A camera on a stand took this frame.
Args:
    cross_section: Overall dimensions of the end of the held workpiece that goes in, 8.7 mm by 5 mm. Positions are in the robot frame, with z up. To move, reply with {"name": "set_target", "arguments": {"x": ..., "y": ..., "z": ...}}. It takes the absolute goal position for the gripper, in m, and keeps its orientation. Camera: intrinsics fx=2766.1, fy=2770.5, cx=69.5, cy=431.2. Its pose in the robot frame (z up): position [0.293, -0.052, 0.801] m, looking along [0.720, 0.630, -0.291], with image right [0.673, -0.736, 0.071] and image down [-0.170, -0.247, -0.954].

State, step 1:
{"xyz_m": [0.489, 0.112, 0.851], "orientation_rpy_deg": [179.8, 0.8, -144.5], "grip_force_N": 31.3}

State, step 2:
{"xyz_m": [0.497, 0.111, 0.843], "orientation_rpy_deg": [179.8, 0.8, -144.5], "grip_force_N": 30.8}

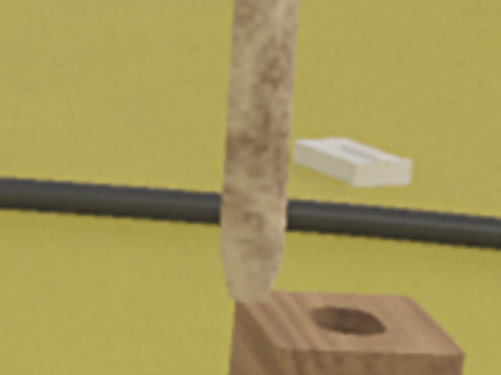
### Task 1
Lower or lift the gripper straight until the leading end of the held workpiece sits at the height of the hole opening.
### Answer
{"name": "set_target", "arguments": {"x": 0.497, "y": 0.111, "z": 0.841}}

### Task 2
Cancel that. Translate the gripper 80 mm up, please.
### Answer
{"name": "set_target", "arguments": {"x": 0.497, "y": 0.111, "z": 0.923}}

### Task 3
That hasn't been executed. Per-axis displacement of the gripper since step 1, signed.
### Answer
[0.008, -0.001, -0.008]
